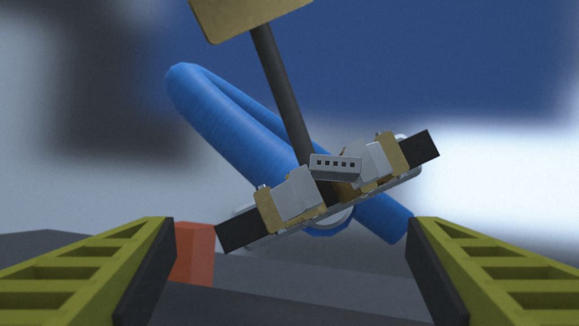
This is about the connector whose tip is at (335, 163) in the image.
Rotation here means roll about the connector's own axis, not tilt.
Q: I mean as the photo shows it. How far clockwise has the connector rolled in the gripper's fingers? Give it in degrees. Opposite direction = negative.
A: 29

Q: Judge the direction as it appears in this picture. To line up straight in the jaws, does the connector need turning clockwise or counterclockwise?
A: Counterclockwise

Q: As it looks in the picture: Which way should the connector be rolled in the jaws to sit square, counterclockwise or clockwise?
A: Counterclockwise

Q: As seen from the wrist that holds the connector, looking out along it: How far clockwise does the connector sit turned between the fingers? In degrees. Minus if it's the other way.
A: -29
